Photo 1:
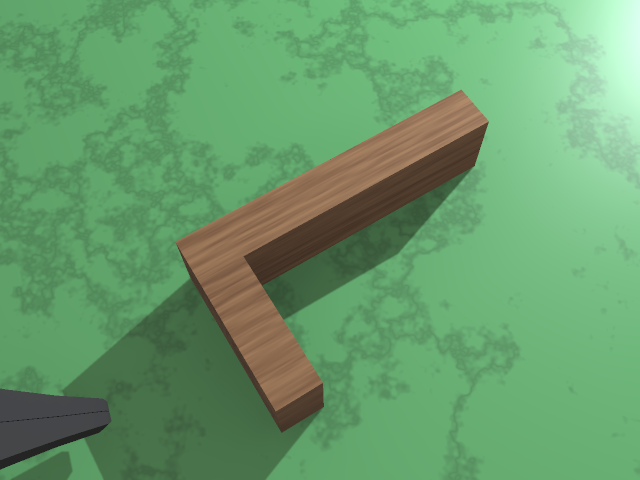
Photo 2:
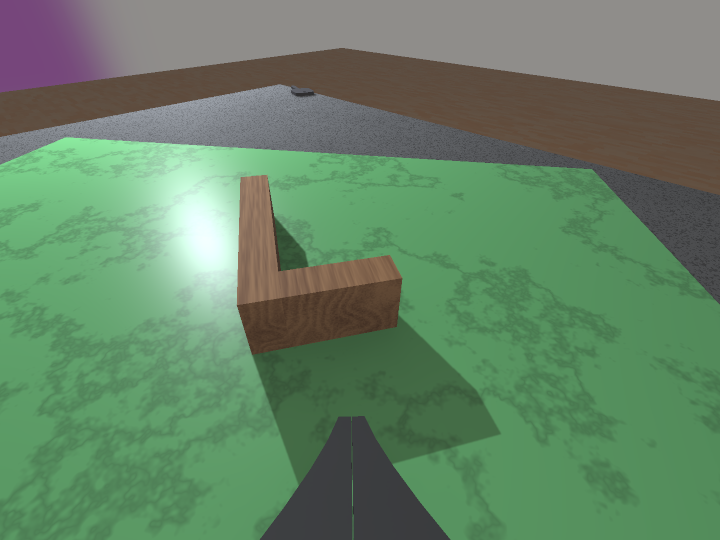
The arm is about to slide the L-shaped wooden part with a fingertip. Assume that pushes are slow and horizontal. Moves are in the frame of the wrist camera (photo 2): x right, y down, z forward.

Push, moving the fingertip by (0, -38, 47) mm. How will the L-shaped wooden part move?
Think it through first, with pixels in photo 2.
The push goes from (351, 425) to (354, 291).
In photo 2, it goes mostly up.
The center of mass is at (281, 261). Projected to the push's height, it's at (283, 267).
The push's line passes right of the center of mass.
Pushing up, right of the center of mass, turns it counterclockwise.
Answer: It slides, and turns counterclockwise by about 10° (seen from above).
